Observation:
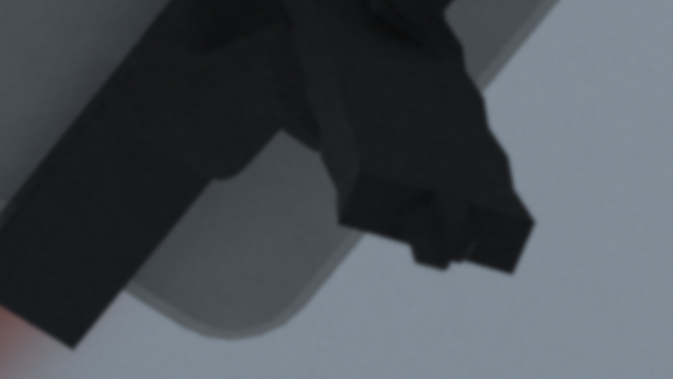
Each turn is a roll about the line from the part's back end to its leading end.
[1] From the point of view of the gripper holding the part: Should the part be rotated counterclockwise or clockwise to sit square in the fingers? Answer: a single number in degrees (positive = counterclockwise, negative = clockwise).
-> +17.2

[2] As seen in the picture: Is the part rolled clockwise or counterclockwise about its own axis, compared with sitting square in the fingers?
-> counterclockwise
